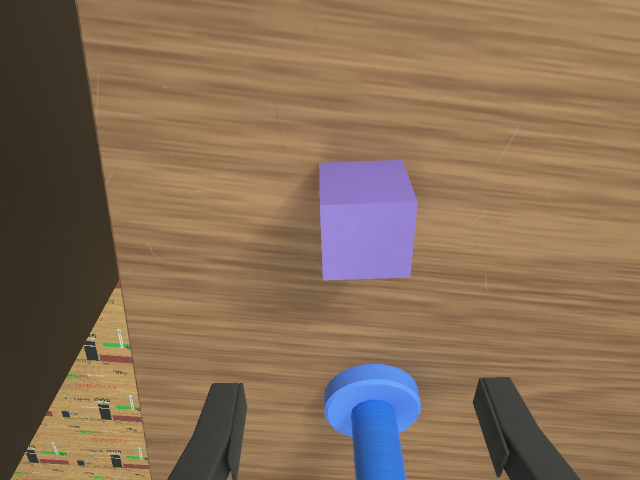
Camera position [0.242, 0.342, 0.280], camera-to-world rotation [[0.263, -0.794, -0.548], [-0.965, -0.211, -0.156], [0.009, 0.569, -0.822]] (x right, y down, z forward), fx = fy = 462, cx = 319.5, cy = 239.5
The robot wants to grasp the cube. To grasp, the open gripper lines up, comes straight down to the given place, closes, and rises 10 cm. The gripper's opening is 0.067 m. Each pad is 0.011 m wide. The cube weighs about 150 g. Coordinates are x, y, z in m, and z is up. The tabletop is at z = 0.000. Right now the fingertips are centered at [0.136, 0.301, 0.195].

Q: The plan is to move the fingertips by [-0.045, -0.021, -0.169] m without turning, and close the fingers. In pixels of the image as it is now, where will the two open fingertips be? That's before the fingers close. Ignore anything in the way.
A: [296, 223] and [399, 221]

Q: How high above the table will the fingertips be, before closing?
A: 0.026 m

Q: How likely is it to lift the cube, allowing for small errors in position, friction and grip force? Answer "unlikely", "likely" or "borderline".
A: unlikely
